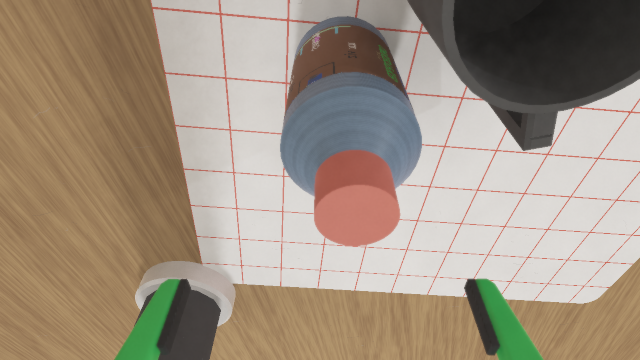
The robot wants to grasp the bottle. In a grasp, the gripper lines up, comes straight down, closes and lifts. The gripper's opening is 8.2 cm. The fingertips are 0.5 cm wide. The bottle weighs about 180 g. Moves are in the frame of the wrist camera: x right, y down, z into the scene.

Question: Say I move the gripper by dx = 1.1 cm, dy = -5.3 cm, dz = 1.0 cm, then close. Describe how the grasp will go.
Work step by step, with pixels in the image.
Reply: Open fingertips: (233, 112) and (485, 110)
Their height above the table: 10.1 cm
Way in: clear.
Between the pads: nothing. They close 0.8 cm to the side of it.
Answer: The fingers miss it, and close on air.
